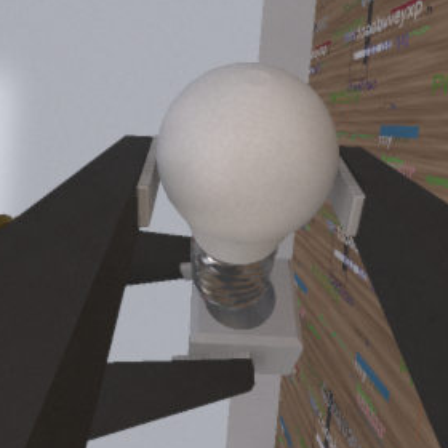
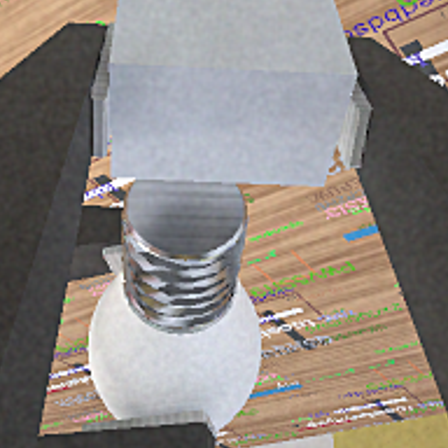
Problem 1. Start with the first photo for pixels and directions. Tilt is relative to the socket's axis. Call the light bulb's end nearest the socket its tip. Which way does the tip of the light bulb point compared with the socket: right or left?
Right

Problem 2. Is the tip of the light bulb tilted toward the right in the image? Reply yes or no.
yes

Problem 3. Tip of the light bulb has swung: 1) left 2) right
2

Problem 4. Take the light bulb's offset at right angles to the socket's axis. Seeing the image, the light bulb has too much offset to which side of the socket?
The left

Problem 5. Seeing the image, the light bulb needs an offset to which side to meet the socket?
The right

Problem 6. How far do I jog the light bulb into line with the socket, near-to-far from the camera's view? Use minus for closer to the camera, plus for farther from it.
+5 mm
